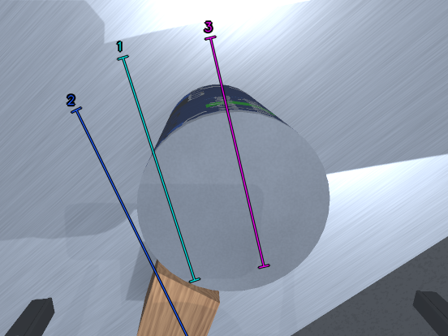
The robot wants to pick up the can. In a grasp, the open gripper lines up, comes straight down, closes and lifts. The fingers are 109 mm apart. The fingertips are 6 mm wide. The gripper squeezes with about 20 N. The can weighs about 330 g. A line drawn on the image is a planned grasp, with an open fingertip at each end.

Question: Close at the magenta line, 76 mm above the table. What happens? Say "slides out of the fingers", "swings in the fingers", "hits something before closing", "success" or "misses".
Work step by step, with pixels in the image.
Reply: Open fingertips: (210, 37) and (263, 266)
Way in: clear.
The fingers overlap it by 46 mm from their tips.
Width at the pads: 64 mm
Once gripped, the pads press on it about 10° from head-on.
Weight: about 330 g
Center of mass: (222, 163), 8 mm horizontally from the middle of where it's gripped
The pads can hold that.
Answer: success
